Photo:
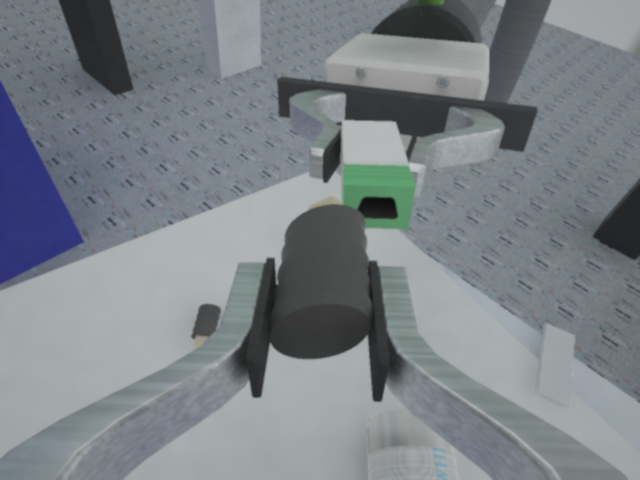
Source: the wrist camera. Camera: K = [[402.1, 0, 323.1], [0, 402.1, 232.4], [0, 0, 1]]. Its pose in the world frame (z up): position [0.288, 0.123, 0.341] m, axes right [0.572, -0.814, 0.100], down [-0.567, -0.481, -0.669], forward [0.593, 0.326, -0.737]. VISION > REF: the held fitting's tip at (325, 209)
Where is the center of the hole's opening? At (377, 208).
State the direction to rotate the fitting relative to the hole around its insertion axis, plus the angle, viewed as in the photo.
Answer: clockwise, 30°

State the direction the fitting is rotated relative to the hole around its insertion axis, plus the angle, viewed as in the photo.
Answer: counterclockwise, 30°

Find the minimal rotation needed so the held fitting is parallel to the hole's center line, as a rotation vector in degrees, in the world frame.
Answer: [0, 0, 1]

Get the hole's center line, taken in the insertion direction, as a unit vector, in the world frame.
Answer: [0.83, 0.53, -0.18]

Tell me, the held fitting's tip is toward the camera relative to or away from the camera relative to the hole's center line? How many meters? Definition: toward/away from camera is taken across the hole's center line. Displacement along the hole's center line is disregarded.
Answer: toward, 0.0015 m
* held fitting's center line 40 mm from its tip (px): (319, 328)
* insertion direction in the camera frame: [0.02, -0.60, 0.80]
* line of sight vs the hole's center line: 34°
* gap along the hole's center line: 0.0014 m
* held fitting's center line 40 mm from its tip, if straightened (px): (321, 330)
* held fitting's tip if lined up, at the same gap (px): (377, 210)
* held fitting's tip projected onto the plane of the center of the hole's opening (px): (325, 206)
